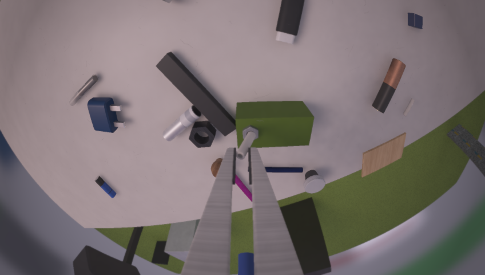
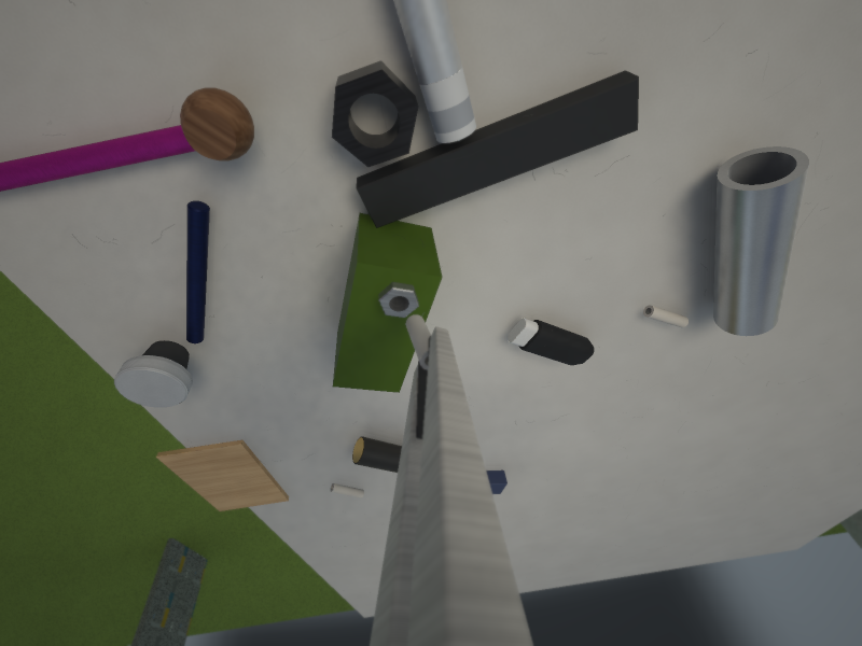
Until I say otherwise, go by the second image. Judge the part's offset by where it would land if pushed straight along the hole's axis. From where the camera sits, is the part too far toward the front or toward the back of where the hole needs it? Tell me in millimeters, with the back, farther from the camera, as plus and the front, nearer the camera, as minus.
+2.2 mm
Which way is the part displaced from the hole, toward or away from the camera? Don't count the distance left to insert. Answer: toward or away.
away
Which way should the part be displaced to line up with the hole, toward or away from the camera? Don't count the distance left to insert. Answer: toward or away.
toward
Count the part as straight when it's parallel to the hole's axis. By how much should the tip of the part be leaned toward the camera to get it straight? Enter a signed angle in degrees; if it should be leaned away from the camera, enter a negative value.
18°
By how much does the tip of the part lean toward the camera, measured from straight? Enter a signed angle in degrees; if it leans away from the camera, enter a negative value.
-18°
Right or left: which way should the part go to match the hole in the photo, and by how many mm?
Left, 5.0 mm
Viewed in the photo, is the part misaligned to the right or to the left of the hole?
Right
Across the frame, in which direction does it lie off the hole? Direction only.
right
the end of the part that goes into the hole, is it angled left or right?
left
